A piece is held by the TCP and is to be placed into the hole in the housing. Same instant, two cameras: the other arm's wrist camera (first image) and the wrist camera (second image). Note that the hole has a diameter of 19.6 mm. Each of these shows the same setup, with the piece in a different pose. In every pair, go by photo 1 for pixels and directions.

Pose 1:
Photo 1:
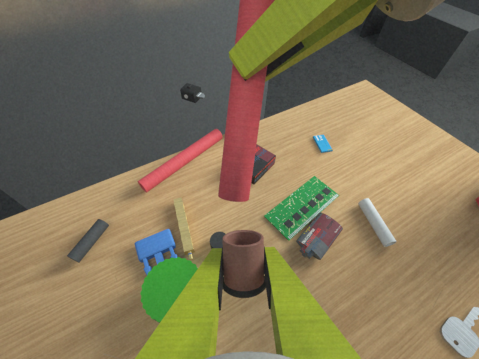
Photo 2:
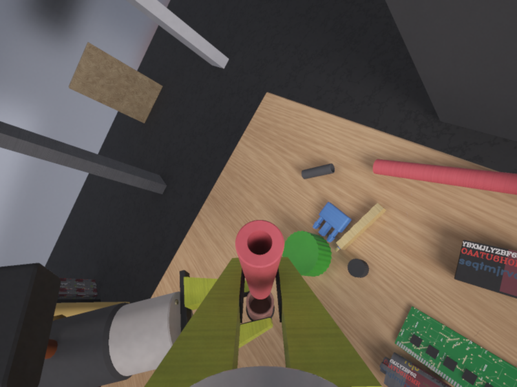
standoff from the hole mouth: 23.6 mm

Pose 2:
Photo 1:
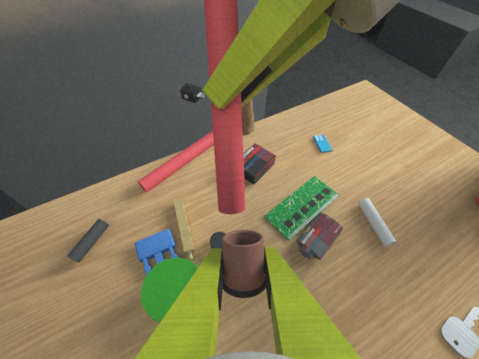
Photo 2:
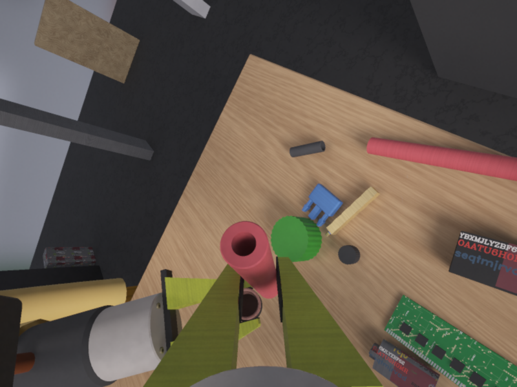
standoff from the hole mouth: 10.9 mm

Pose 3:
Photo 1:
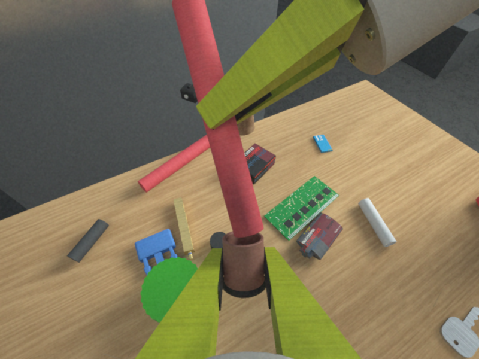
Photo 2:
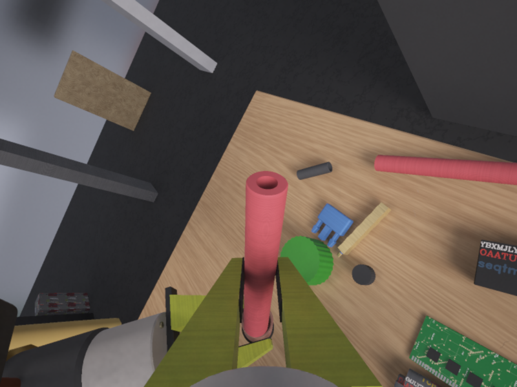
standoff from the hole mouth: 4.1 mm

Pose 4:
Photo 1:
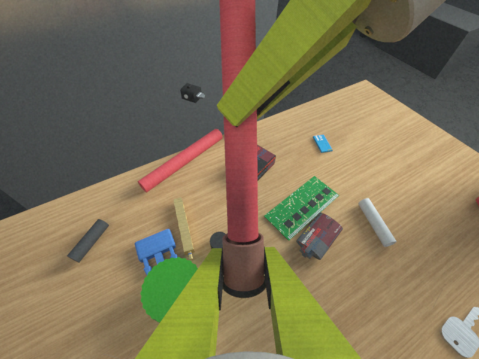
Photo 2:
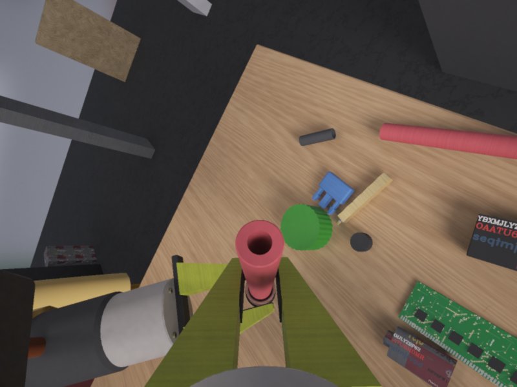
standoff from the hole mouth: 1.0 mm

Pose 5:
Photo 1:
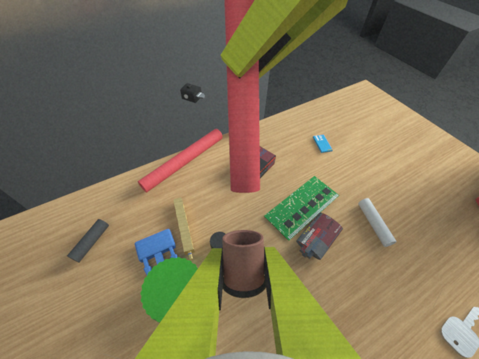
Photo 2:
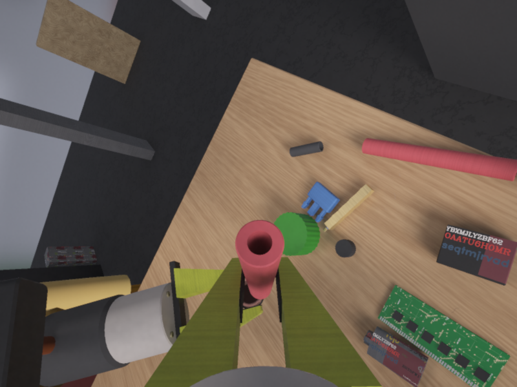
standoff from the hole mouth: 26.0 mm
